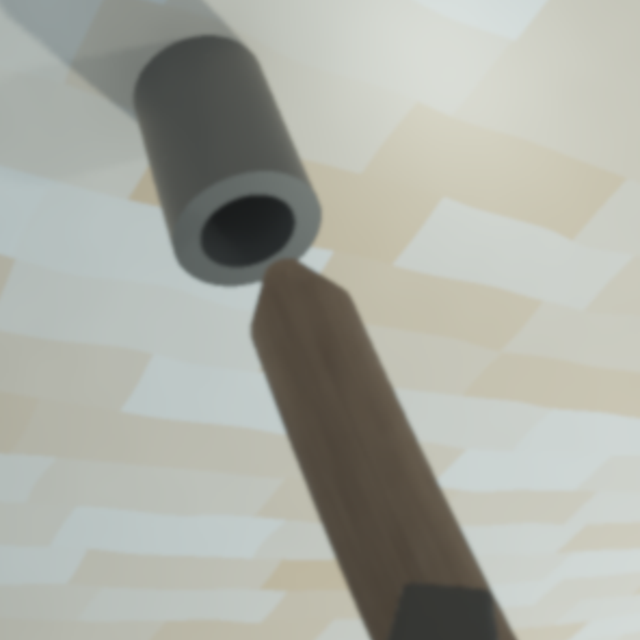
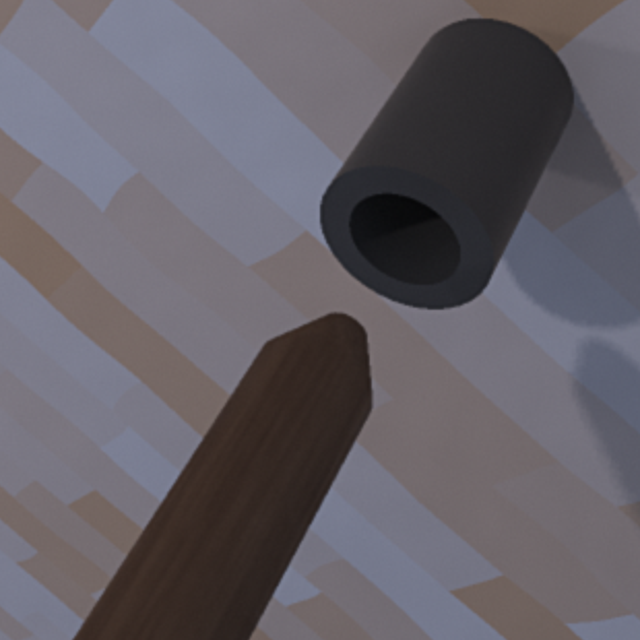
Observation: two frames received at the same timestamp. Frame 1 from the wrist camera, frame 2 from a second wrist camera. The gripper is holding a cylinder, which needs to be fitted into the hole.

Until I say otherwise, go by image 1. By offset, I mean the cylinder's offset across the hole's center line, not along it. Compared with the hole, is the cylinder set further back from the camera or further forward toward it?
Further forward

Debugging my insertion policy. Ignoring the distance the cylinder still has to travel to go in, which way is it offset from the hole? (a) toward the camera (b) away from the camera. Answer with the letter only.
a

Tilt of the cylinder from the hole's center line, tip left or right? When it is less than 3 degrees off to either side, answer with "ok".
ok
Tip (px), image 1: (283, 273)
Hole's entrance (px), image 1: (248, 231)
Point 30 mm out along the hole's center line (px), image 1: (308, 388)
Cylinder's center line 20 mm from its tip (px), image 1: (328, 385)
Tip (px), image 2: (345, 330)
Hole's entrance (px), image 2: (403, 240)
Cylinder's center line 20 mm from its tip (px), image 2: (272, 453)
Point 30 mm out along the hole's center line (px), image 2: (302, 413)
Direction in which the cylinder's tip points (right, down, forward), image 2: [0.47, -0.60, 0.65]
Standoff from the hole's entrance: 13.4 mm
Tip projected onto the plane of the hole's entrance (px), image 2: (387, 259)
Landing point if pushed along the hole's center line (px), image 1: (258, 207)
